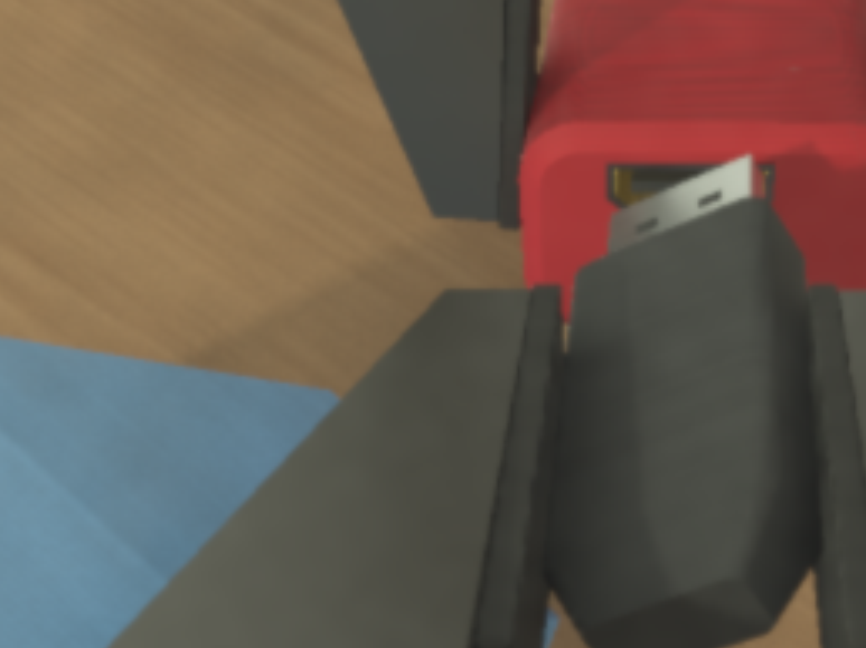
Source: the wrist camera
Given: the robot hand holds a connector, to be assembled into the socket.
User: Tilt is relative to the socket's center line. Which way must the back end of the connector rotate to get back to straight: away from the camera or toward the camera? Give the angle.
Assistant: Toward the camera, 5°

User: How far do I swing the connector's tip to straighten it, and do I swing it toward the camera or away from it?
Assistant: 5°, away from the camera

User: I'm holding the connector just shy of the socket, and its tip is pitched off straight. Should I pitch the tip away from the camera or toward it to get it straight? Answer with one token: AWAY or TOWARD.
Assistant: AWAY

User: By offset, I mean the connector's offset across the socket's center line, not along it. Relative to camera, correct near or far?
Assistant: Far

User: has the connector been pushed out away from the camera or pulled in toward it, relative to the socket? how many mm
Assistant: pulled in toward the camera, 4.2 mm

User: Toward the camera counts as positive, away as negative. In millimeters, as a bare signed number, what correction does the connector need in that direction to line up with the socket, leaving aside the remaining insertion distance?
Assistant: -4.2

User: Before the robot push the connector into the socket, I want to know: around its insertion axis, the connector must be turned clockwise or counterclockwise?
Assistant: Clockwise

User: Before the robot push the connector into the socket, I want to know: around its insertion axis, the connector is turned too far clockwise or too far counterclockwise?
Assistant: Too far counterclockwise

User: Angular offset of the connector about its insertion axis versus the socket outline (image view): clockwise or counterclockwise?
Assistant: counterclockwise
